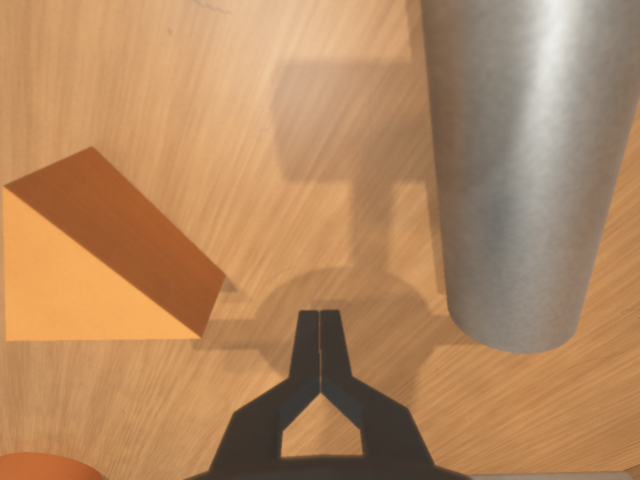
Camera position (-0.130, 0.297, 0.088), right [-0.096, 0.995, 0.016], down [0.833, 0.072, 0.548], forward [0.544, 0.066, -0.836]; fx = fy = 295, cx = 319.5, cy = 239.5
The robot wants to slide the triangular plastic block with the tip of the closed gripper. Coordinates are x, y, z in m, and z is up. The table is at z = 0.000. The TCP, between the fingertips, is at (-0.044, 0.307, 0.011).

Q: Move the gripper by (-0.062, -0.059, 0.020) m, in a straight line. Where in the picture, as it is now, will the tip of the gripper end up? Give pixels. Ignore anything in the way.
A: (54, 168)

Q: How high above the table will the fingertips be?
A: 0.031 m

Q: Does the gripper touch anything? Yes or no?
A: No
